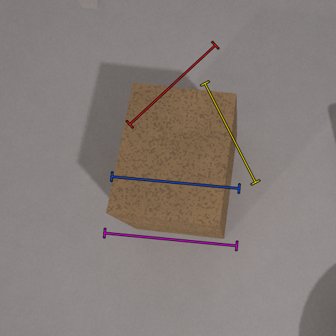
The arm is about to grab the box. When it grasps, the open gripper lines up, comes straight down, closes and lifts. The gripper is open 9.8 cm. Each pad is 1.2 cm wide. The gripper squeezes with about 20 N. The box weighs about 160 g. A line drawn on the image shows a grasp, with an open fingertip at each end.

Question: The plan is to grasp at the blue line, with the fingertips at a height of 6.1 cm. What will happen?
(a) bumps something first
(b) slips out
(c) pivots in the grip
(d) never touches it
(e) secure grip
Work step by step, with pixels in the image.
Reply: Open fingertips: [111, 176] and [239, 188]
Way in: clear.
The fingers overlap it by 2.0 cm from their tips.
Width at the pads: 7.9 cm
Once gripped, the pads press on it head-on.
Weight: about 160 g
Center of mass: [182, 167], 1.8 cm horizontally from the middle of where it's gripped
The pads can hold that.
Answer: e
